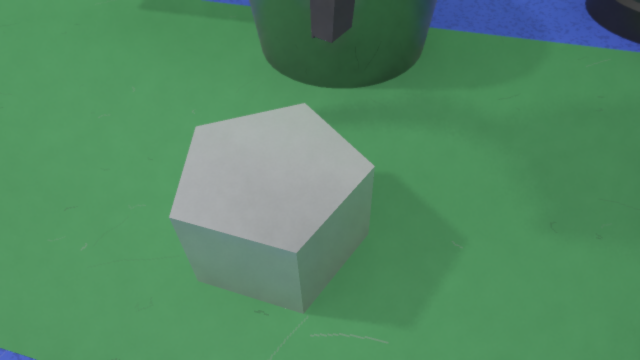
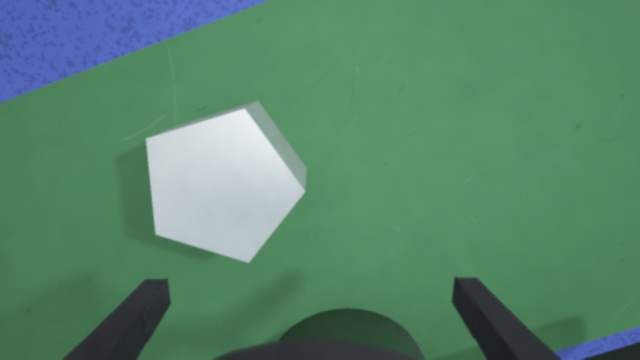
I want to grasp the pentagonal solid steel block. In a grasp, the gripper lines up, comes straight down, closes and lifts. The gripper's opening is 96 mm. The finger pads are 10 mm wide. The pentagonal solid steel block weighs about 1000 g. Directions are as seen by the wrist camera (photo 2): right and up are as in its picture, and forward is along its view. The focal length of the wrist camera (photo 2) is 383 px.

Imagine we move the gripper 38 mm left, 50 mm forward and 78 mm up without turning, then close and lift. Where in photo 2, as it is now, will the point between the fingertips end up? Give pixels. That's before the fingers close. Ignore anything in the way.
(234, 92)

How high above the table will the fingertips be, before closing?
14 mm

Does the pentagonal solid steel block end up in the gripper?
No.
